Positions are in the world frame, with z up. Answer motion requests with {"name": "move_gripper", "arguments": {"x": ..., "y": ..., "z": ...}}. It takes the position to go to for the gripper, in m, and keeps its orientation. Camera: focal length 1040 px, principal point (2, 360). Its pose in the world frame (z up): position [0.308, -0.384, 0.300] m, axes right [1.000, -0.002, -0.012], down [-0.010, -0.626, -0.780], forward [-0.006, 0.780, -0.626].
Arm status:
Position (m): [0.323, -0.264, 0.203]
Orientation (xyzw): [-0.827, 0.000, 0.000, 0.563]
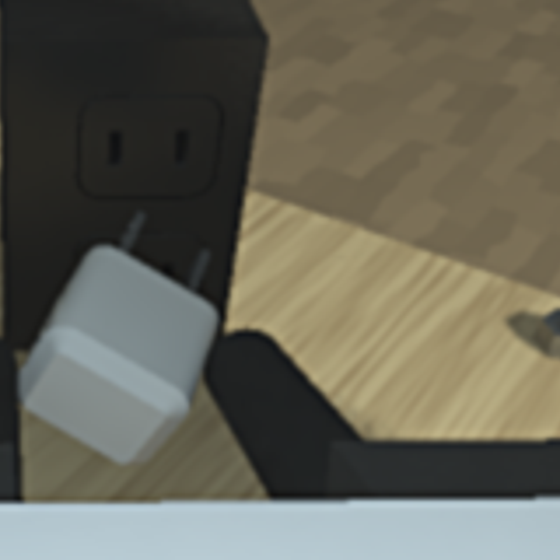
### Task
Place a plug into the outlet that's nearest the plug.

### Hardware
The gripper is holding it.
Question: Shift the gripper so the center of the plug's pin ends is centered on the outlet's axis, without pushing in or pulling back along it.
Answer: {"name": "move_gripper", "arguments": {"x": 0.323, "y": -0.264, "z": 0.206}}
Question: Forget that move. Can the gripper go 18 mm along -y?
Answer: {"name": "move_gripper", "arguments": {"x": 0.323, "y": -0.282, "z": 0.203}}
